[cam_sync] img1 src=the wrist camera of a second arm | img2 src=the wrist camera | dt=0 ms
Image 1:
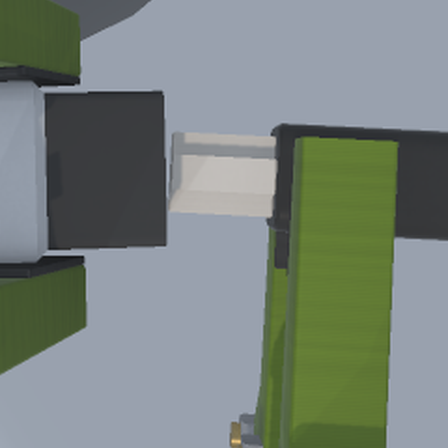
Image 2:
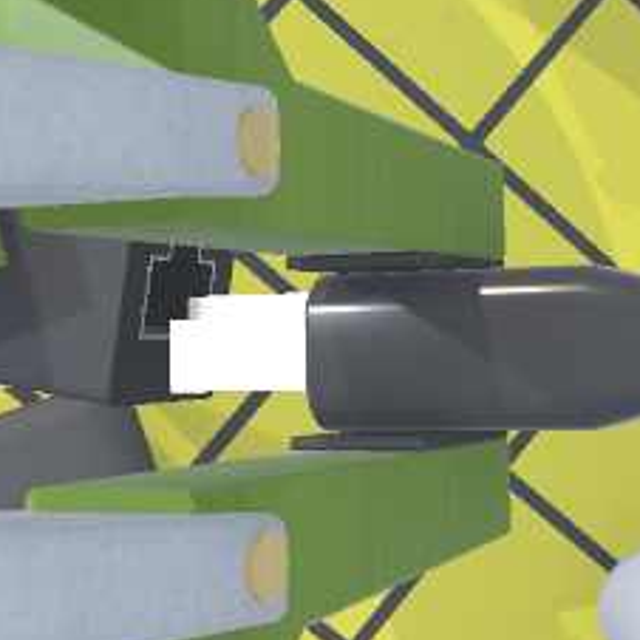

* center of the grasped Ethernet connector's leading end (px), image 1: (170, 171)
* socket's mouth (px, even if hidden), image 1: (152, 168)
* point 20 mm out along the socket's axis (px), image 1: (287, 165)
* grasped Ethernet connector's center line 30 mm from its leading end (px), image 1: (375, 182)
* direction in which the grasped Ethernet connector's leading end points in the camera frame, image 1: [-1.00, -0.05, 0.06]
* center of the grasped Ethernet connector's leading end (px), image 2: (202, 355)
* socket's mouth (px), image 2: (178, 298)
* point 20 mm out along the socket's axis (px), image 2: (370, 331)
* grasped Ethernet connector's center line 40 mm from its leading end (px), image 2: (601, 347)
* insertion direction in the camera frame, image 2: [-0.95, -0.16, 0.27]
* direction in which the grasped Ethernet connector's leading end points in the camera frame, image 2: [-0.94, 0.02, 0.35]
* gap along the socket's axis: 3.6 mm
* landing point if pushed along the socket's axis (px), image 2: (169, 349)
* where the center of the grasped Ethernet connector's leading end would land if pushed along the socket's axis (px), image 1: (146, 172)
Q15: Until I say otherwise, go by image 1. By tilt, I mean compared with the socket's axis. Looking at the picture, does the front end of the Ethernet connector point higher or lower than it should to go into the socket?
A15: higher
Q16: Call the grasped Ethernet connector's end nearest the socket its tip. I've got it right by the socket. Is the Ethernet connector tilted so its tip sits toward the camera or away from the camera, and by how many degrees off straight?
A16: Tip away from the camera, 10°
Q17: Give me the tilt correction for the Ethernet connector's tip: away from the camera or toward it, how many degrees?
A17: Toward the camera, 10°
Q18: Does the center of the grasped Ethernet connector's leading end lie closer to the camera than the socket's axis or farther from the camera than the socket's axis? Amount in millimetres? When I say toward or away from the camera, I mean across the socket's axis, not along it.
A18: farther, 4.9 mm
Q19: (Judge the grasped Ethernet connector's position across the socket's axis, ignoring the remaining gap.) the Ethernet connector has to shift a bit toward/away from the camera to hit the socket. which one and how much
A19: toward, 4.9 mm
